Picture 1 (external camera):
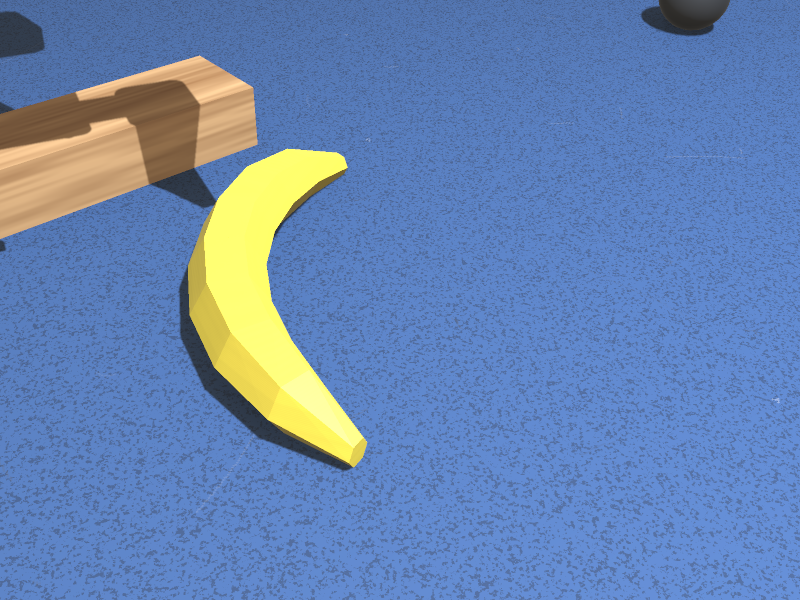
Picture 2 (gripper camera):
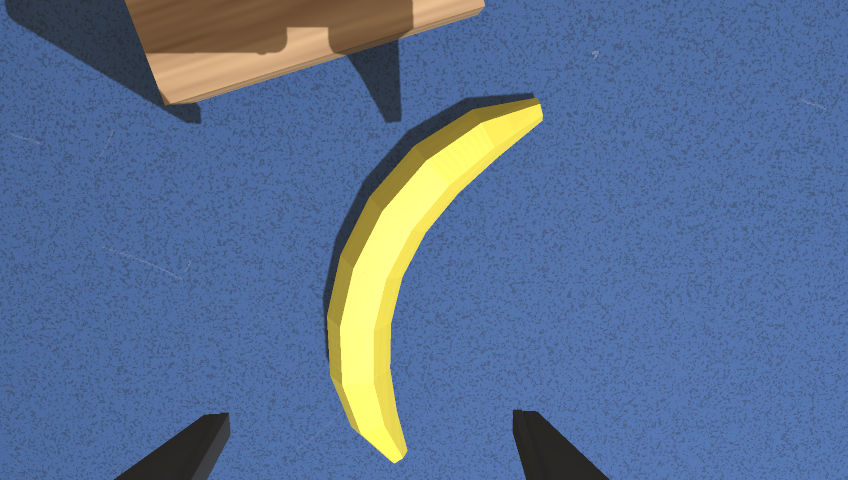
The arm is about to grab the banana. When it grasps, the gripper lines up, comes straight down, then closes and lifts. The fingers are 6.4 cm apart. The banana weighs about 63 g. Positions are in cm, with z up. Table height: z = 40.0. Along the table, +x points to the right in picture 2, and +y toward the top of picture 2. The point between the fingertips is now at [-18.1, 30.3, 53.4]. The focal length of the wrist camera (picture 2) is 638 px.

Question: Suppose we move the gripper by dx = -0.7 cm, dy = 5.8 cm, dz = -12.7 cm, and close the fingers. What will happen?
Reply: A finger hits the banana on the way in.

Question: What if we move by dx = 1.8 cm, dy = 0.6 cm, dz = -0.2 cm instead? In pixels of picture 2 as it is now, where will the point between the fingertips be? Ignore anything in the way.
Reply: [449, 391]

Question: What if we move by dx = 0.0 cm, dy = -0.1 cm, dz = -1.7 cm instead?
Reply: [376, 390]

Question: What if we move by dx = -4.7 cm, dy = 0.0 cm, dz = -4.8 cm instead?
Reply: [224, 341]

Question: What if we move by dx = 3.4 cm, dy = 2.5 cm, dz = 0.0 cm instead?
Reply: [526, 317]
